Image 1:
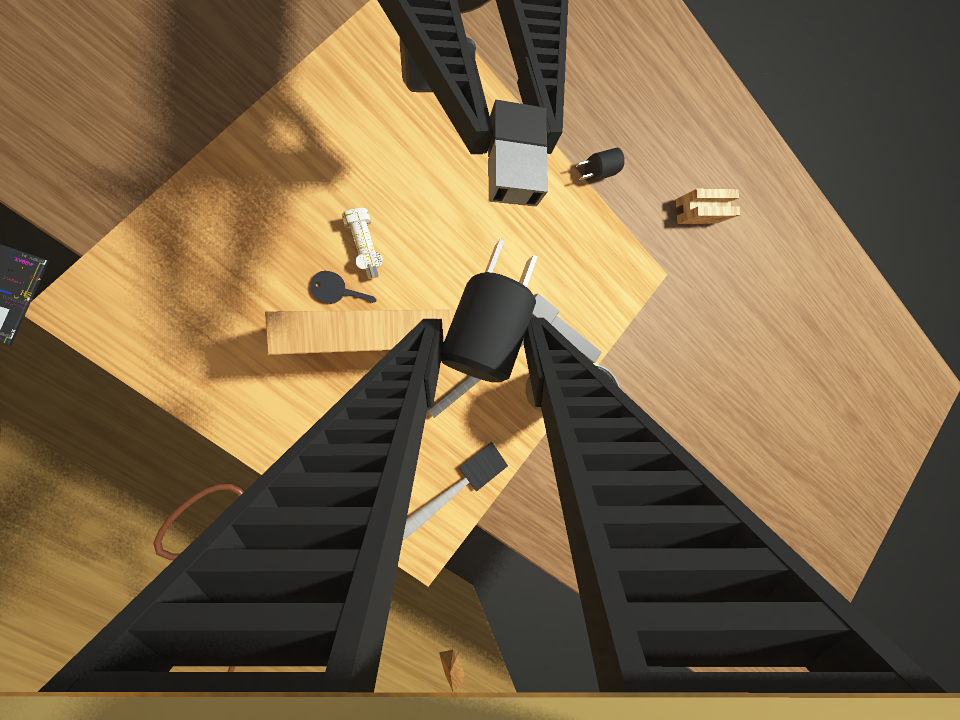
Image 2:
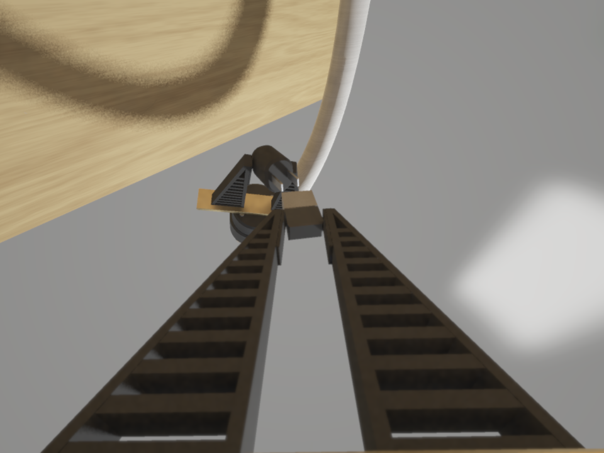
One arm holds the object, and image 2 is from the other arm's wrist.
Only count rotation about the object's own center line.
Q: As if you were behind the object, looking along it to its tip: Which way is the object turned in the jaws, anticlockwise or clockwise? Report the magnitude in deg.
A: Clockwise, 16 degrees
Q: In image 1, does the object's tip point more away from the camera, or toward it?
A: Away
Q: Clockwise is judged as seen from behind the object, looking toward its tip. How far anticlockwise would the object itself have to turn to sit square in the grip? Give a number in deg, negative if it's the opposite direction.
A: 16
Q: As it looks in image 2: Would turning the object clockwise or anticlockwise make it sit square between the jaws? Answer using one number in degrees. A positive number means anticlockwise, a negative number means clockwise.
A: -16
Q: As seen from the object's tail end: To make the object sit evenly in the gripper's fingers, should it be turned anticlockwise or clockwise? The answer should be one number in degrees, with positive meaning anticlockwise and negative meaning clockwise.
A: 16
